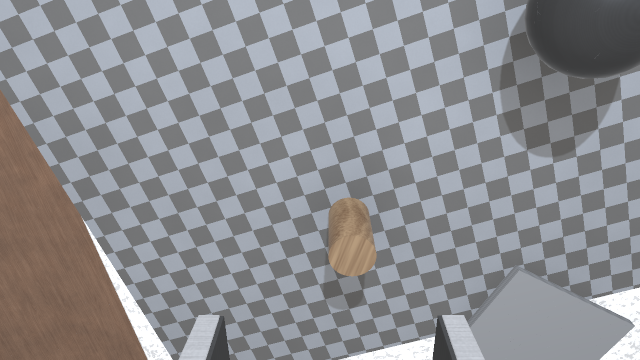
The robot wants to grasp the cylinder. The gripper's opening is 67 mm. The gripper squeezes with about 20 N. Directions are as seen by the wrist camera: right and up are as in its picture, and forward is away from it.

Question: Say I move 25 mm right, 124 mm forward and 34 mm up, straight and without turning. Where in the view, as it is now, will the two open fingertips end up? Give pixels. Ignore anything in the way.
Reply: (312, 210) and (422, 209)

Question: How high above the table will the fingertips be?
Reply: 15 mm

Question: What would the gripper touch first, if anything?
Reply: Nothing

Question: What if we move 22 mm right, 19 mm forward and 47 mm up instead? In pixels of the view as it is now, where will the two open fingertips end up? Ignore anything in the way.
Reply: (298, 194) and (480, 192)
